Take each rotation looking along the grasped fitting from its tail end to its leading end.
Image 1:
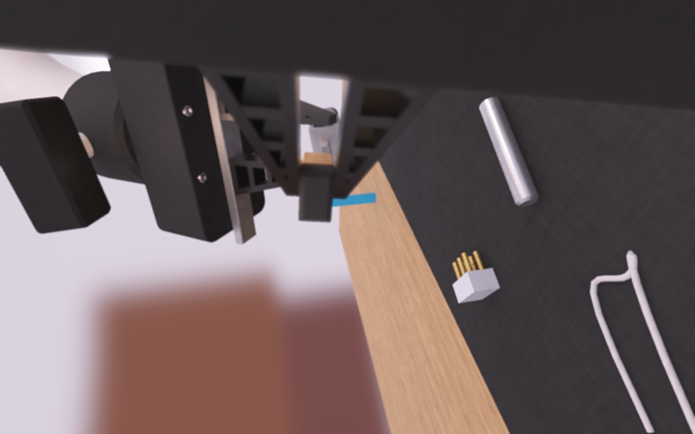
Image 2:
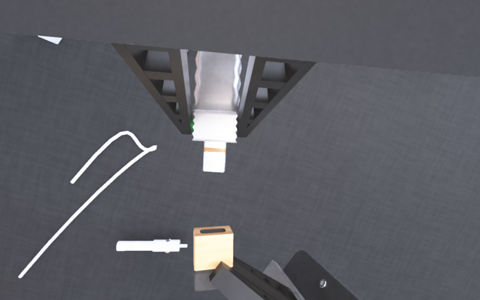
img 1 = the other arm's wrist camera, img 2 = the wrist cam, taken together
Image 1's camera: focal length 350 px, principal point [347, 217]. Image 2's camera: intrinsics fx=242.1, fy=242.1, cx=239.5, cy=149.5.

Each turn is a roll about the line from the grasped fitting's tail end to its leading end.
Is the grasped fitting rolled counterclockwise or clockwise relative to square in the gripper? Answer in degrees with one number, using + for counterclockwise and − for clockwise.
-8
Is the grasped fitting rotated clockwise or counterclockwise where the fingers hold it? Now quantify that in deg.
clockwise, 8 deg
